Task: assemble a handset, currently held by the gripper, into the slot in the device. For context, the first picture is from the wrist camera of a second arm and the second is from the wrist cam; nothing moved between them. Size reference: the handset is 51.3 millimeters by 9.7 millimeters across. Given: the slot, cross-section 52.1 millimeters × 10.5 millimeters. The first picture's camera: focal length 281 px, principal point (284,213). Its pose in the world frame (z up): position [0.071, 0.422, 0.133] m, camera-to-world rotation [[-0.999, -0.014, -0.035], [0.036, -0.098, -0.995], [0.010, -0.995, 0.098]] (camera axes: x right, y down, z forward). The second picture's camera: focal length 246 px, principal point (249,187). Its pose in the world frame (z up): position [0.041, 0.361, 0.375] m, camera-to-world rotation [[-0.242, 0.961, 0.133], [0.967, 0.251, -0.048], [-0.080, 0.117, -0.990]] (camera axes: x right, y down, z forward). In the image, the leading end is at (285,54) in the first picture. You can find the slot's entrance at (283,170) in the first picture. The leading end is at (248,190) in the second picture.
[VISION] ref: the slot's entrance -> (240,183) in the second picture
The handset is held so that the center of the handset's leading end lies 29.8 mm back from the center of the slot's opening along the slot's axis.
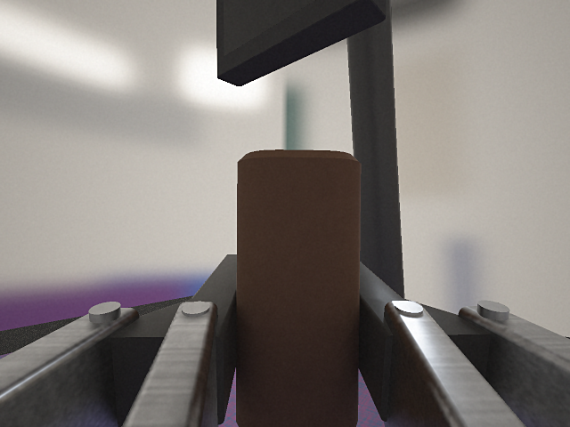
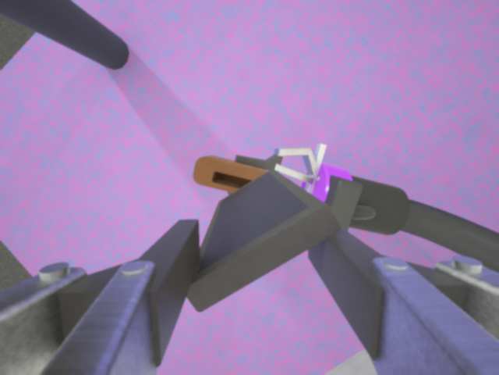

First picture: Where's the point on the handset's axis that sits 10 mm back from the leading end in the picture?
(285,15)
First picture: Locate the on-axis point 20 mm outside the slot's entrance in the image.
(284,100)
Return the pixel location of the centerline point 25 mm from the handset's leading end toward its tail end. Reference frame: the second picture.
(249,196)
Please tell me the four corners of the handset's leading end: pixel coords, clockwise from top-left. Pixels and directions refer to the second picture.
(217,201), (273,168), (279,178), (224,211)
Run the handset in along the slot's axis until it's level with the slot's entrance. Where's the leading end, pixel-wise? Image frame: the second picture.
(247,184)
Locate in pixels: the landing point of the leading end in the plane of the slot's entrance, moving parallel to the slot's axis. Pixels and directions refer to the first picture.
(284,166)
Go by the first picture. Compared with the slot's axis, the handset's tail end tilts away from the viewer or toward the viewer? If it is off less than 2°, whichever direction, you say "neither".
neither
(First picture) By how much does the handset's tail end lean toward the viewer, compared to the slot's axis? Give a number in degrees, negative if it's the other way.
1
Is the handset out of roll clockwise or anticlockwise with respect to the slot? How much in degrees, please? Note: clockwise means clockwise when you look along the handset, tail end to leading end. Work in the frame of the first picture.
46° anticlockwise
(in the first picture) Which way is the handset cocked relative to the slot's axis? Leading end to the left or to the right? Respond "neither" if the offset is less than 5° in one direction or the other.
neither
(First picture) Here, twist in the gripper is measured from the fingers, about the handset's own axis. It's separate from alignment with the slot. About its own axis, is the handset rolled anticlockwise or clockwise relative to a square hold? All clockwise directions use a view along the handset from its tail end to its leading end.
Anticlockwise
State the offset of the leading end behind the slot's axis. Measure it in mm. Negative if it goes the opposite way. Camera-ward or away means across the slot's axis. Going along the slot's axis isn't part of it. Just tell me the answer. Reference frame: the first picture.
-6.6
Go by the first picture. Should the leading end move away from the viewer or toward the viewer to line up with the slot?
Away
